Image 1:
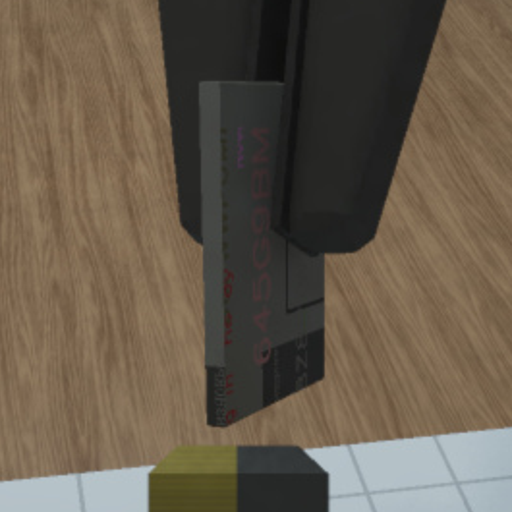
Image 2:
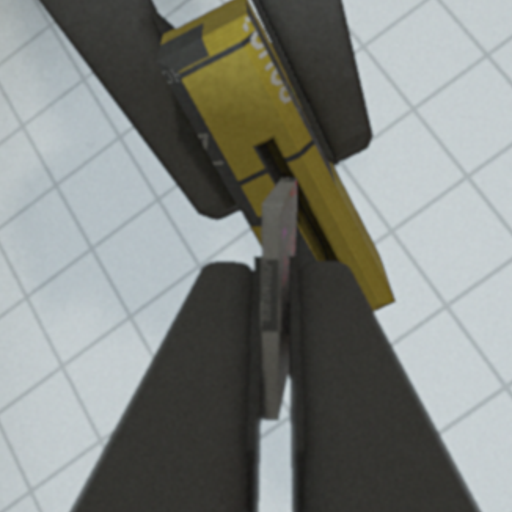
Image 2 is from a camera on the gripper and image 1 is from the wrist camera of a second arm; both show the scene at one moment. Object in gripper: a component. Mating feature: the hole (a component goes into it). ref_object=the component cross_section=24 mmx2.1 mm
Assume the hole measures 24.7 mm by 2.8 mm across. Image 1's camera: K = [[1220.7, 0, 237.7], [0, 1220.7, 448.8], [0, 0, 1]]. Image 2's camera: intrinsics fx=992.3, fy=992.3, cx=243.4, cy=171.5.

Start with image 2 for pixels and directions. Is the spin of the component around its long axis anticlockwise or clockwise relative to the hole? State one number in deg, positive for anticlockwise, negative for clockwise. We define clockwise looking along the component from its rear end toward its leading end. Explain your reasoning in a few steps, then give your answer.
Across its leading end, its midline runs from (280, 262) to (295, 263)
Matched to the hole, that would run from (281, 266) to (295, 259)
So it's rolled about 27° clockwise
So: -27
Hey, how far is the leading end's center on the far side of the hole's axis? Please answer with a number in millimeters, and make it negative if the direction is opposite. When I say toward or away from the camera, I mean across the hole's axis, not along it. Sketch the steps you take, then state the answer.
Image 2: leading end at (288, 262), hole at (303, 214)
Image 1: leading end at (269, 401), hole at (226, 452)
Let g be the gap along the axis, d the offset away from image 2's camera, and s the offset to the right in image 2
s ≈ -3.2 mm
In image 2 it looks 6.3 mm out along the axis: 0.39 g + 0.92 d + 0.03 s = 6.3
In image 1 it looks 5.4 mm out along the axis: 1.0 g - 0.02 d - 0.01 s = 5.4
Solving: g = 5.5 mm, d = 4.6 mm
So: +4.6
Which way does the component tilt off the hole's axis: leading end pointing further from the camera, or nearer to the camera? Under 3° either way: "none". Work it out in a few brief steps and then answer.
Leading end at (288, 262)
30 mm back along its center line: (271, 309)
If it were straight, that would be at (303, 378)
The difference has a component of 66.4 px nearer to the camera
At about 7.85 px/mm, that's 66.4 / 7.85 = 8.5 mm
Its rear end leans asin(8.5 / 30) = 16° that way, so its leading end points further from the camera
So: Further
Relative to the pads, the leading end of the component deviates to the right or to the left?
Right
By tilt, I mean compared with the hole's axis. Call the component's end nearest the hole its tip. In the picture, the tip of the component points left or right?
right
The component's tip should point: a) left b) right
a
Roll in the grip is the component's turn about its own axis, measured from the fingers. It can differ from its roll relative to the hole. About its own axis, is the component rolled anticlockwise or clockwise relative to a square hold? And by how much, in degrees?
Clockwise, 1°
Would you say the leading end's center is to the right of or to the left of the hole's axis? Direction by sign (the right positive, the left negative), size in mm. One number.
-3.2
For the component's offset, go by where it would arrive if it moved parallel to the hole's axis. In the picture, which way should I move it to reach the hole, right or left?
right
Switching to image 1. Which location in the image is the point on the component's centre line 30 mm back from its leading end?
(267, 103)
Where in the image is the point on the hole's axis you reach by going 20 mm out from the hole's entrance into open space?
(226, 257)
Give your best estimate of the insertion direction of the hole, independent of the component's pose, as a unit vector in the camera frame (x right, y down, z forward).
[0.00, 1.00, -0.02]
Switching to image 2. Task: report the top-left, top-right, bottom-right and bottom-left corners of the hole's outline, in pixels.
(256, 147), (273, 138), (348, 278), (331, 286)
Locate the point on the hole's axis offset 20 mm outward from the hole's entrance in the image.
(315, 276)
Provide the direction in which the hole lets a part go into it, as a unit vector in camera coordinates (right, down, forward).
[-0.02, -0.35, 0.94]
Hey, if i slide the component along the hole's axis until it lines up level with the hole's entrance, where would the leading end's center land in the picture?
(286, 246)
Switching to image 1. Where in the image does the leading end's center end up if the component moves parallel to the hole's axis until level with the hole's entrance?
(269, 453)
